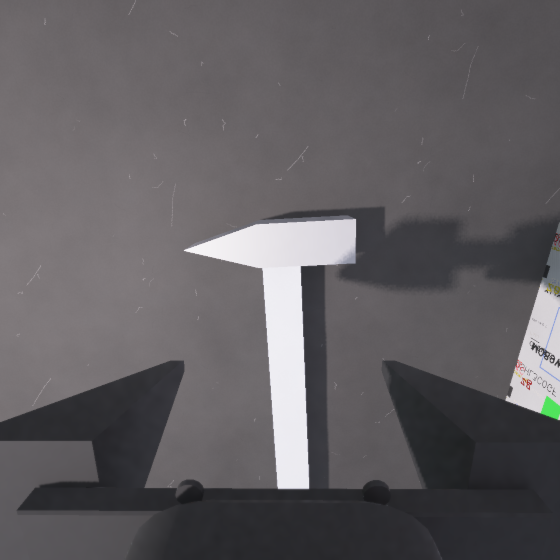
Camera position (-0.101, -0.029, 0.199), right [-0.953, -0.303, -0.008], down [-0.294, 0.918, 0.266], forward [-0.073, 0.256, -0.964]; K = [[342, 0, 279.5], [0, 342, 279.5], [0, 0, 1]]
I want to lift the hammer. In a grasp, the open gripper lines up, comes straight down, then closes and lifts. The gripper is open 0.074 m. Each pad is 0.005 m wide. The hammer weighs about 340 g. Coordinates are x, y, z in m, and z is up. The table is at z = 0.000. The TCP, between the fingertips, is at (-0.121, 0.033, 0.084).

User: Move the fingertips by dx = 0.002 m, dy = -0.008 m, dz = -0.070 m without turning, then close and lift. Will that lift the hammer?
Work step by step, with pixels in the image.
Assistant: Open fingertips: (218, 290) and (348, 290)
Their height above the table: 0.014 m
Way in: clear.
The fingers overlap it by 0.003 m from their tips.
Width at the pads: 0.020 m
Once gripped, the pads press on it head-on.
Weight: about 340 g
Center of mass: (286, 272), 0.009 m horizontally from the middle of where it's gripped
The pads can hold that.
Answer: Yes

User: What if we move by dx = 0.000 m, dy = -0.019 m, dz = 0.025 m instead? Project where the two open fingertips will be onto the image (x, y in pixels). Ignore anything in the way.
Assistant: (175, 353) and (431, 354)
